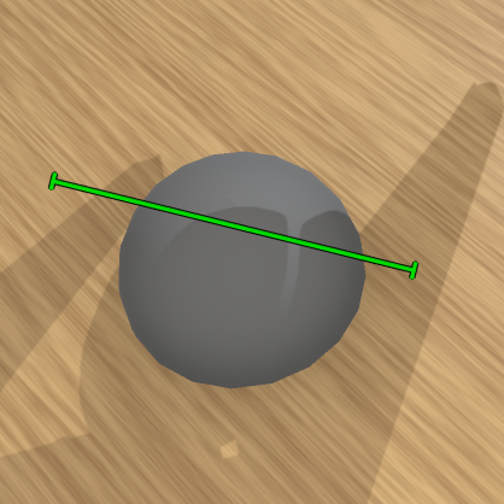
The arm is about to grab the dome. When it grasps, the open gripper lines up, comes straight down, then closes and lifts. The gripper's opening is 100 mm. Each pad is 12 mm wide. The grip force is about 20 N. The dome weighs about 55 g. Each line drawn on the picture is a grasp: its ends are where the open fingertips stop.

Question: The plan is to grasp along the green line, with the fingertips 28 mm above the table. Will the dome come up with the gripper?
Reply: No
